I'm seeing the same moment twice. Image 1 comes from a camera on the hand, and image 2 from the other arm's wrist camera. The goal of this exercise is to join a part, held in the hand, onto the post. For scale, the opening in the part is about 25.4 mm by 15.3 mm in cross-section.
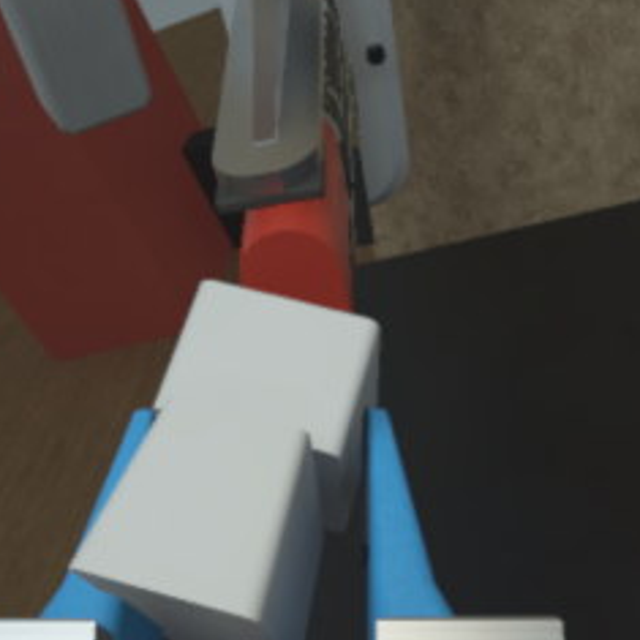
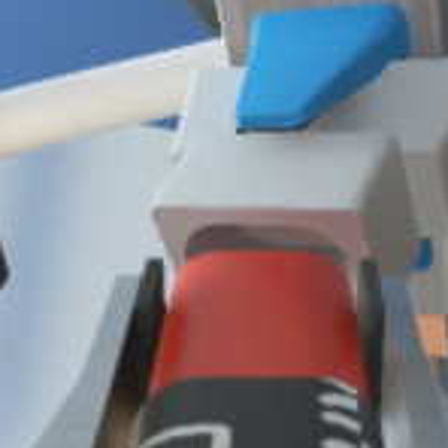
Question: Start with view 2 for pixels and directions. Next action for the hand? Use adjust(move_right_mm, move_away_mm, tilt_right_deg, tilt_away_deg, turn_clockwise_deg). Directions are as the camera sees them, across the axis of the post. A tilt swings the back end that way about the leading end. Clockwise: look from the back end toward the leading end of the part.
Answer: adjust(-0.8, 0.0, -19, 23, -12)
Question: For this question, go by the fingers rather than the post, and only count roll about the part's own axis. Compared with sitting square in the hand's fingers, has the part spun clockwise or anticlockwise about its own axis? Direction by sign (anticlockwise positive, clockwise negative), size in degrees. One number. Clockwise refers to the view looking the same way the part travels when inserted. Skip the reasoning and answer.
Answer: 0
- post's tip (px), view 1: [298, 306]
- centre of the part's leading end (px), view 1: [298, 361]
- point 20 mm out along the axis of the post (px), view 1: [296, 405]
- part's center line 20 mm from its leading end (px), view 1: [251, 504]
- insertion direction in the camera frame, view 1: [-0.02, -0.74, 0.67]
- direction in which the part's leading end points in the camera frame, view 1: [0.27, -0.91, 0.30]
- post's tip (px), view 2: [262, 301]
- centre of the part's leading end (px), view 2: [268, 269]
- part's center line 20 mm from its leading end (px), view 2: [315, 179]
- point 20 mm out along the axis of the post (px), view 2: [264, 244]
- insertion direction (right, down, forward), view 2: [0.02, 0.45, -0.89]
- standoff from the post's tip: 10.8 mm
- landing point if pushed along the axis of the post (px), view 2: [268, 301]
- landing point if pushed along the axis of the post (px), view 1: [299, 311]
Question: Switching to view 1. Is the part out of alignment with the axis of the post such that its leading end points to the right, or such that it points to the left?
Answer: right
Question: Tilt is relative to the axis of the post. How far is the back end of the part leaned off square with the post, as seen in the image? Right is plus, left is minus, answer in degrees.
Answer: -16°
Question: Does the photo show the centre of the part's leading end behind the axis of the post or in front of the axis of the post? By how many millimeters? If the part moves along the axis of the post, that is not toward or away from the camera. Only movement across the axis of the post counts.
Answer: 0.7 mm behind
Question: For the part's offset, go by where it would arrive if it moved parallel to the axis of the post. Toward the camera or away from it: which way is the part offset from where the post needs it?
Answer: Away
